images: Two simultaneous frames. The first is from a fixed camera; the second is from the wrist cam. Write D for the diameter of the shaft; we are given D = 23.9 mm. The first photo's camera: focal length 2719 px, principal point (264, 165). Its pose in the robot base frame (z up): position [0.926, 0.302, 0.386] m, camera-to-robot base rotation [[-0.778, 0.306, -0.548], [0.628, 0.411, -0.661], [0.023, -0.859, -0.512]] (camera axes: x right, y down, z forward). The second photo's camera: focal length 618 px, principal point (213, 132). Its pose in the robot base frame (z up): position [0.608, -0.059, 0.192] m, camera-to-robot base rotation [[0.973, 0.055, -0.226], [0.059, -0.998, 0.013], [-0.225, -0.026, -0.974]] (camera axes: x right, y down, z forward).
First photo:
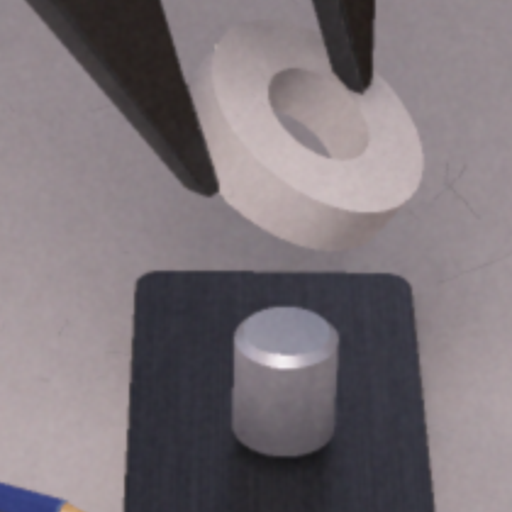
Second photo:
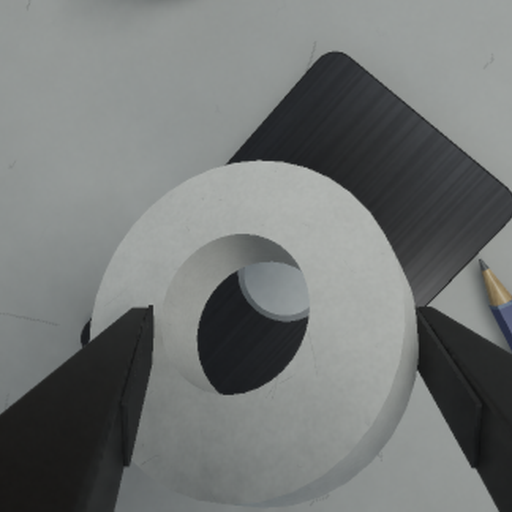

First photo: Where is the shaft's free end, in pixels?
(286, 331)
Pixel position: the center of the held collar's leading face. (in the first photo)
(285, 154)
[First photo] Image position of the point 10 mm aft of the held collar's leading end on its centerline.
(309, 125)
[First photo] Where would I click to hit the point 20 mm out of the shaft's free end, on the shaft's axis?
(289, 257)
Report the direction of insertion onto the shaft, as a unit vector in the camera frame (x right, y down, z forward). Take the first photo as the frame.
[-0.02, 0.86, 0.51]
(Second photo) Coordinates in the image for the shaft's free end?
(282, 275)
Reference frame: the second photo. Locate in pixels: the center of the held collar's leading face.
(262, 331)
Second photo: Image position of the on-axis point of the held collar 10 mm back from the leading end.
(241, 316)
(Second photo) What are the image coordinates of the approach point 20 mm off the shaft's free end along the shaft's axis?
(272, 293)
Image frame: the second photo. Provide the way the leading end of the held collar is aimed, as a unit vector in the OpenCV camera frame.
[0.41, 0.50, 0.77]
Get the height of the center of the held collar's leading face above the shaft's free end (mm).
47.8 mm
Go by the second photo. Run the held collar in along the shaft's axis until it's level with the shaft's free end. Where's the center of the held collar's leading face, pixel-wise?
(290, 277)
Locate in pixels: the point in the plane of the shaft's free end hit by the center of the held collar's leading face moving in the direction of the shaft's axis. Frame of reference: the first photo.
(280, 333)
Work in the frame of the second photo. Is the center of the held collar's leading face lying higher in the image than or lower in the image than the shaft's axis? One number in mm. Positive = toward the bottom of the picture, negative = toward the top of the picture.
0.2
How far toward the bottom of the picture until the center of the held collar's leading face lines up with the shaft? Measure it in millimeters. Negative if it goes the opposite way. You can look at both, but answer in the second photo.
-0.2
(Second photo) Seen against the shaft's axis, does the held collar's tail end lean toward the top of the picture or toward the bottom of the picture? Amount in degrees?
Up, 28.6 deg
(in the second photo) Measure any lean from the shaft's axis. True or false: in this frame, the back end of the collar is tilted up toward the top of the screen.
True
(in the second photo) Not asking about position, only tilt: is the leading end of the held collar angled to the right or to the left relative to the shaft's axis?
Right
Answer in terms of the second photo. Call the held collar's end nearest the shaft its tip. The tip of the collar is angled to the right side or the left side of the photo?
It is angled to the right side.
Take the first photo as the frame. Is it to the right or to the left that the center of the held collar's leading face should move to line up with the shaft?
Right
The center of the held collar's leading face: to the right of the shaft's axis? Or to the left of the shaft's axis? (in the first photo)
Left
